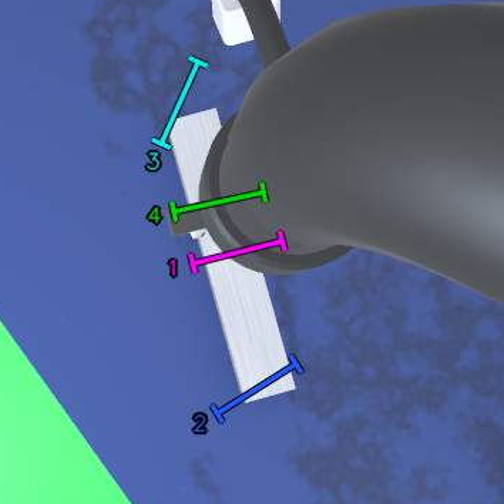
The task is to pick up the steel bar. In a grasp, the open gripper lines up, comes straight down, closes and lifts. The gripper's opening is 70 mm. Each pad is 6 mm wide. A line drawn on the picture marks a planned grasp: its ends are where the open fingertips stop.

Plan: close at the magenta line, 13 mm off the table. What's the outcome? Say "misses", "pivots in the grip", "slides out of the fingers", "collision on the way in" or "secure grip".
secure grip
